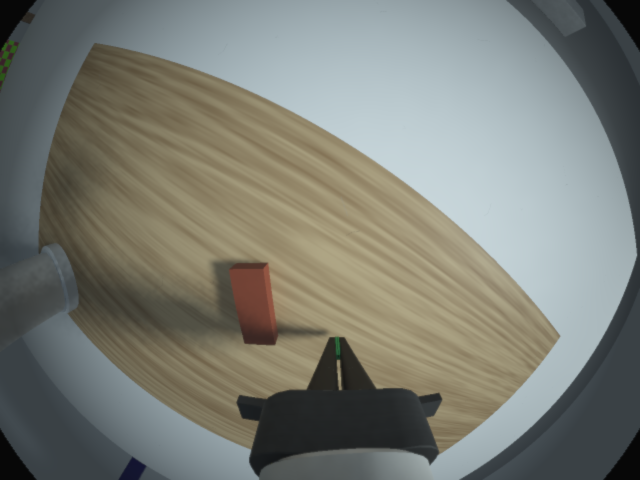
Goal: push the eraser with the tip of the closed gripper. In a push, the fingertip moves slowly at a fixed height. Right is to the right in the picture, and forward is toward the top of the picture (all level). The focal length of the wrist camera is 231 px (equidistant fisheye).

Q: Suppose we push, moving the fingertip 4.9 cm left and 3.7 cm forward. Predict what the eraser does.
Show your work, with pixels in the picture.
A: The push goes from [336, 339] to [261, 290].
In the picture, it goes mostly left.
The center of mass is at [255, 305].
The push's line passes above the center of mass.
Pushing left, above the center of mass, turns it counterclockwise.
Answer: It slides, and turns counterclockwise by about 20° (seen from above).

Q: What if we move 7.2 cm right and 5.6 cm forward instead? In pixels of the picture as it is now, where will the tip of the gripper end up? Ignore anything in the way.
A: [446, 260]

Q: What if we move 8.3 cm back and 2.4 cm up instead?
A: [333, 430]
